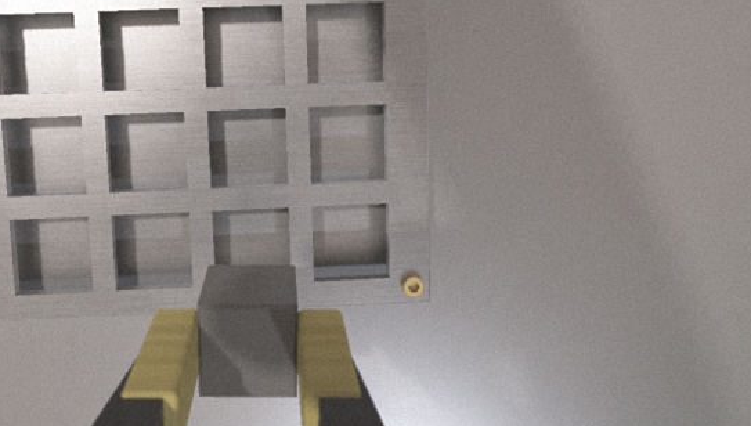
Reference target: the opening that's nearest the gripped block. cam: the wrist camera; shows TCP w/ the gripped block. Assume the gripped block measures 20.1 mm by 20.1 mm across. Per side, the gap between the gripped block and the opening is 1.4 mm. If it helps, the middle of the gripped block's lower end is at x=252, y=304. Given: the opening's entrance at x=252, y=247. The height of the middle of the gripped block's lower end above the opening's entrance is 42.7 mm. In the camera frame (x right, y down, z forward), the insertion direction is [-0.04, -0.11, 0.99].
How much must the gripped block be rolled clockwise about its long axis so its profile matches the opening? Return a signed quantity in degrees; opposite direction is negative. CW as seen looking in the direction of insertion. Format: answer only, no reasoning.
-2
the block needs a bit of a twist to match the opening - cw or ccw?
ccw
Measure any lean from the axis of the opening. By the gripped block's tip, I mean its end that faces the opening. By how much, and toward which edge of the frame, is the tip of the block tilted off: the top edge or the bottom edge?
4° toward the top edge
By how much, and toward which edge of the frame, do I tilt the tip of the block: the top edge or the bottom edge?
4° toward the bottom edge
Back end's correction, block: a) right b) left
a
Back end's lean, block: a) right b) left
b
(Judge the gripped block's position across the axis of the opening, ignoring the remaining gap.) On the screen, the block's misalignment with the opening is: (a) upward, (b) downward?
(b) downward
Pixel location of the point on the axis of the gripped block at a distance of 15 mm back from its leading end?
x=249, y=332
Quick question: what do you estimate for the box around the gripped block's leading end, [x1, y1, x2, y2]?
[212, 266, 292, 341]
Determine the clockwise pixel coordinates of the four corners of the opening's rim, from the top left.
x=211, y=210, x=289, y=207, x=291, y=282, x=215, y=286
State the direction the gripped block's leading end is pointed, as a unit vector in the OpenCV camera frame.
[0.01, -0.17, 0.98]
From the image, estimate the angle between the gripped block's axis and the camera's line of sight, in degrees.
23
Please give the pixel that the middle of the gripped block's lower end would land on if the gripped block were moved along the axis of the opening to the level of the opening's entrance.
x=251, y=256
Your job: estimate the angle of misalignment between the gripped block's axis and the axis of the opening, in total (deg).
4
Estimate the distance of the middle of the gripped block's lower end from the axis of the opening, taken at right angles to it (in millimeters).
3
